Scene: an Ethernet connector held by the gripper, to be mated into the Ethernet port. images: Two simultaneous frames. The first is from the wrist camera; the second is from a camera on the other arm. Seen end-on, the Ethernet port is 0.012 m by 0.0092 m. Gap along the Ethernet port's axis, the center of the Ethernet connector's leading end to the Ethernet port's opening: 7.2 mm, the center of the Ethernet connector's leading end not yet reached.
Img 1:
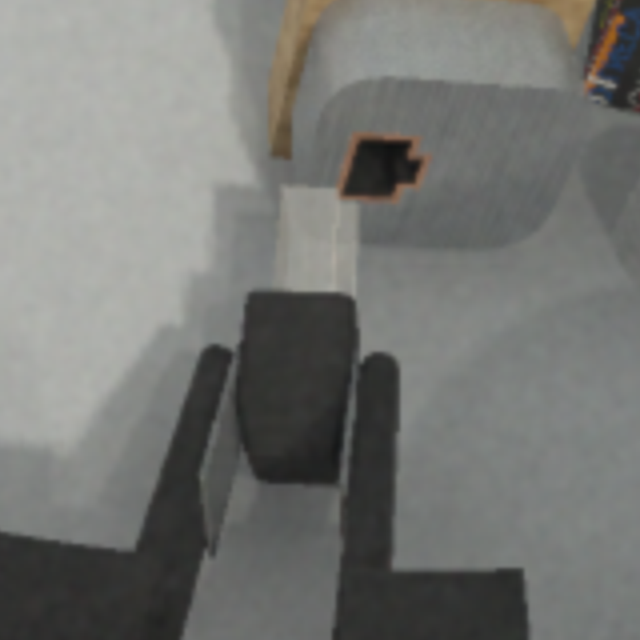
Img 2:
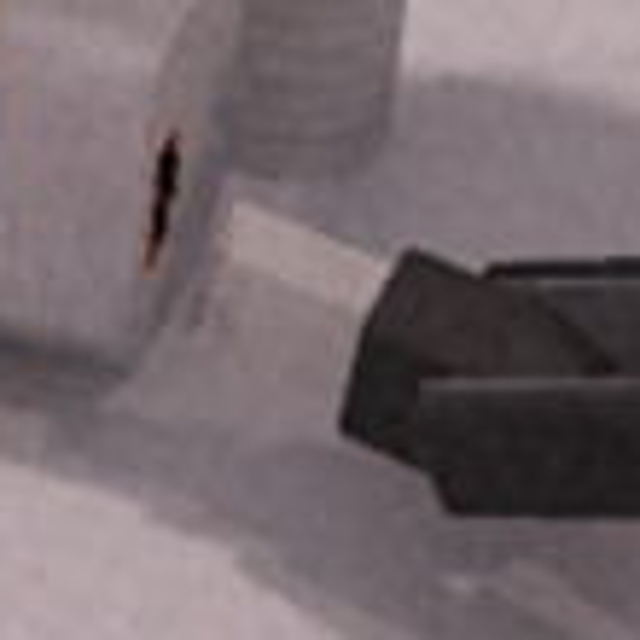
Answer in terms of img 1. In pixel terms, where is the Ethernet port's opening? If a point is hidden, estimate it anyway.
[376, 168]
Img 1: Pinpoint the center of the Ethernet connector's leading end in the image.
[313, 209]
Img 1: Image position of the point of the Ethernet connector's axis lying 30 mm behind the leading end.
[296, 430]
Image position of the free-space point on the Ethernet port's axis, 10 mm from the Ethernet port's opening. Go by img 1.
[383, 228]
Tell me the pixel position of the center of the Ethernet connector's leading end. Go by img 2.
[212, 268]
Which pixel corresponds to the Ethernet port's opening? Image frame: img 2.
[161, 198]
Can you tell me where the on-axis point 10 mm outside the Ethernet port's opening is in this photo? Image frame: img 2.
[268, 223]
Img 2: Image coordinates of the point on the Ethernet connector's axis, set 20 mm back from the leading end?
[424, 361]
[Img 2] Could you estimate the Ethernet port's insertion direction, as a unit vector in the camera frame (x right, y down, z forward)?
[-0.94, -0.17, 0.30]
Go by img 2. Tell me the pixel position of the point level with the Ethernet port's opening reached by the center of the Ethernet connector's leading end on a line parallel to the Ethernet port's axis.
[134, 249]
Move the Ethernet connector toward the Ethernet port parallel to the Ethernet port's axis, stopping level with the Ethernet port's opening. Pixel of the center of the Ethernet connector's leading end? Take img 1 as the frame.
[310, 167]
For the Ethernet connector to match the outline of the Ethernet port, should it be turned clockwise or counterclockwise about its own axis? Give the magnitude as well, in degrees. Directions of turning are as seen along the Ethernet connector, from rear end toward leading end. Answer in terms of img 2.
Clockwise, 14.2°
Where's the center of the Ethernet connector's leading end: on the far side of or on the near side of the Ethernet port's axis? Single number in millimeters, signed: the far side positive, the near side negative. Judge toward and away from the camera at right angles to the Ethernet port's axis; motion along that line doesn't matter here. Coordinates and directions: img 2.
-6.9
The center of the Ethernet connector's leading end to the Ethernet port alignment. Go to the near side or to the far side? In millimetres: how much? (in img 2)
Far side, 6.9 mm
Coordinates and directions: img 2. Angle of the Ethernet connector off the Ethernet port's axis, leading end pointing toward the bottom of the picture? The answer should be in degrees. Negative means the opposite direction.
-10.1
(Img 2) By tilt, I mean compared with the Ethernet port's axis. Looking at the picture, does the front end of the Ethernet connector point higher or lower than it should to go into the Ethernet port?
higher
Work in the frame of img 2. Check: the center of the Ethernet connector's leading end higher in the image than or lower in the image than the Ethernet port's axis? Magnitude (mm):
Lower, 5.0 mm
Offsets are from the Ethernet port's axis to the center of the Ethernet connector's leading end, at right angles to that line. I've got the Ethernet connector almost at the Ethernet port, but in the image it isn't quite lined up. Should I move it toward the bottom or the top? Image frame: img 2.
top
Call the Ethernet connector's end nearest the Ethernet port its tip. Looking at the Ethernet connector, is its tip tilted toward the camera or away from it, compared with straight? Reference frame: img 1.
toward
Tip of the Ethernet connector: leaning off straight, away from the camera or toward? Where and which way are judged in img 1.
Toward
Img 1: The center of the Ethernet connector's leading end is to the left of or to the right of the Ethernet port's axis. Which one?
Left
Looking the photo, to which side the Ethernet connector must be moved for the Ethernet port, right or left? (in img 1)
Right
